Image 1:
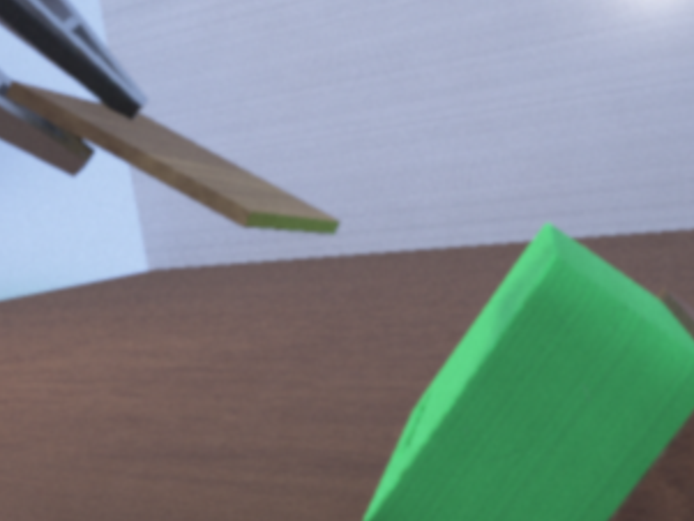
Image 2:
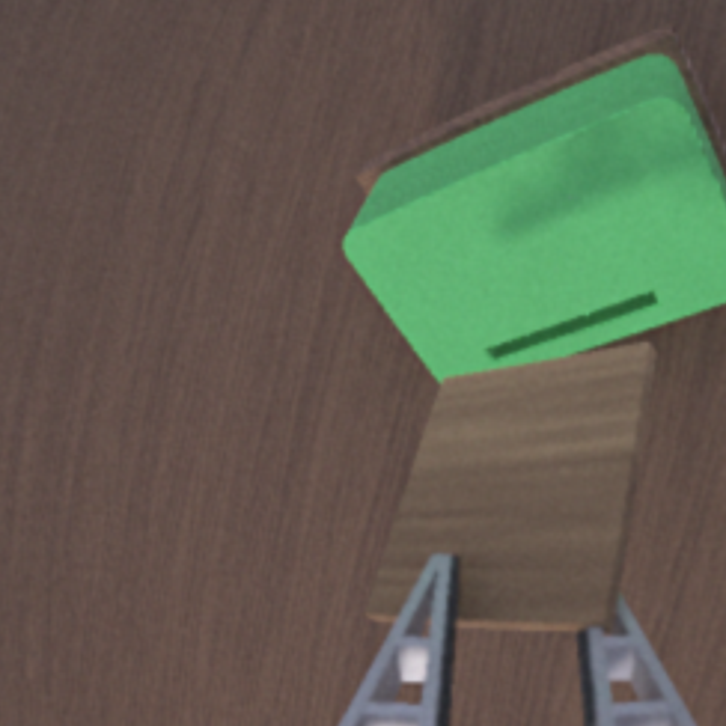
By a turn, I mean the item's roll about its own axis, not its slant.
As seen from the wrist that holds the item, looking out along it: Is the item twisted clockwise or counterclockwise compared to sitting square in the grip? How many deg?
counterclockwise, 30°

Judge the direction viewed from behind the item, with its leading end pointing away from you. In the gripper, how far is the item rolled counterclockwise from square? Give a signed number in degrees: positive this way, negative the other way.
+30

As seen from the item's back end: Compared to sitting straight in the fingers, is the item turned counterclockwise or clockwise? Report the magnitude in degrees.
counterclockwise, 30°
